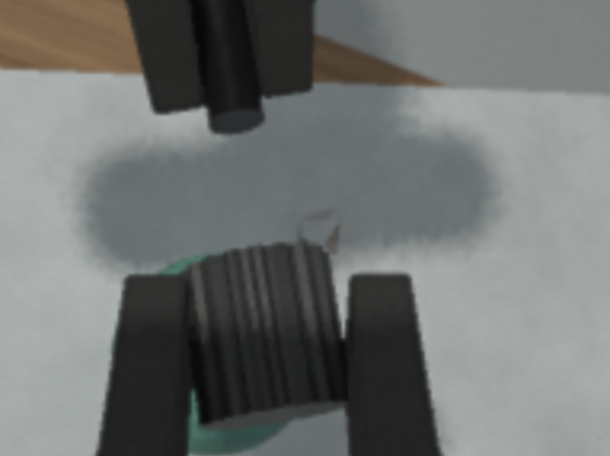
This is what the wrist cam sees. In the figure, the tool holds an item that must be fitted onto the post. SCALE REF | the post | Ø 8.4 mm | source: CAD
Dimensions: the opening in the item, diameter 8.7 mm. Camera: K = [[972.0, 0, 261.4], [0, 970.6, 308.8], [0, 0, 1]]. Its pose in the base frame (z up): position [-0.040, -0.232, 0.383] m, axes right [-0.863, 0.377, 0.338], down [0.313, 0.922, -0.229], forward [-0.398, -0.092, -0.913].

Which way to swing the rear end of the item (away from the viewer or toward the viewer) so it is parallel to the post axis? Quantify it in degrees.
Toward, 1°
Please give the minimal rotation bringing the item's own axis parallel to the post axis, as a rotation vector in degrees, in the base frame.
[1, 0, 0]
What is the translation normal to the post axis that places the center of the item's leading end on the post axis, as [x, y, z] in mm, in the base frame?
[-4.4, 1.5, -8.6]
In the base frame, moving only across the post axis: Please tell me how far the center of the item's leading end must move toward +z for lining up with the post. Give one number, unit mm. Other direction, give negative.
-8.6
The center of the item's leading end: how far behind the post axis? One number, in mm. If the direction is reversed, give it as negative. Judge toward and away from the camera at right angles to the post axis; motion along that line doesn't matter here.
-9.7
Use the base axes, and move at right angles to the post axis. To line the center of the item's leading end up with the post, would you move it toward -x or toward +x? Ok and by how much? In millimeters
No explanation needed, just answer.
-x, 4.4 mm
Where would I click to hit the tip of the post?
(236, 122)
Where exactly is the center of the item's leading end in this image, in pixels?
(253, 265)
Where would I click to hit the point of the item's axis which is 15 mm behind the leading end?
(271, 378)
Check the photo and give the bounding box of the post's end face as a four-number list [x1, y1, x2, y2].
[208, 109, 265, 135]
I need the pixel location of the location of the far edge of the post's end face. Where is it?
(238, 134)
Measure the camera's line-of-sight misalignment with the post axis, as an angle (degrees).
66°
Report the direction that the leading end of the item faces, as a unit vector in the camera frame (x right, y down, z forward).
[-0.16, -0.97, 0.20]
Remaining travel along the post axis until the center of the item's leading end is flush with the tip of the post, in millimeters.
24.4 mm
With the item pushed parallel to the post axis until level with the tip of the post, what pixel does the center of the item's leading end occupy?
(224, 94)
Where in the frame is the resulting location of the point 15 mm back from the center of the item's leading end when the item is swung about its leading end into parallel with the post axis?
(272, 378)
